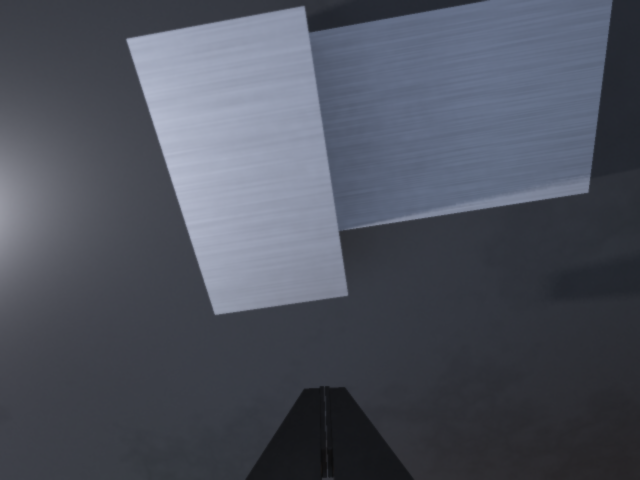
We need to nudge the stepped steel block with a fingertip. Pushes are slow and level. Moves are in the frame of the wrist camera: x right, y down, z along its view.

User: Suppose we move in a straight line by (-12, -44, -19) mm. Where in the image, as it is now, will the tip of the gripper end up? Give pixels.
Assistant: (278, 251)

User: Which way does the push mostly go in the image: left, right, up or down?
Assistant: up

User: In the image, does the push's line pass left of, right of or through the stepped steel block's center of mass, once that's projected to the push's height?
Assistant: Left of it

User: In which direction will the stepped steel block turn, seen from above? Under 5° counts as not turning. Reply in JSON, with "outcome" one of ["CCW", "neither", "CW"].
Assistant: {"outcome": "CW"}

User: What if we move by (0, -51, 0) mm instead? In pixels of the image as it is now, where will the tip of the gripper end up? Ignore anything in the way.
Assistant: (325, 225)

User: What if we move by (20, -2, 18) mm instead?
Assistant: (382, 370)
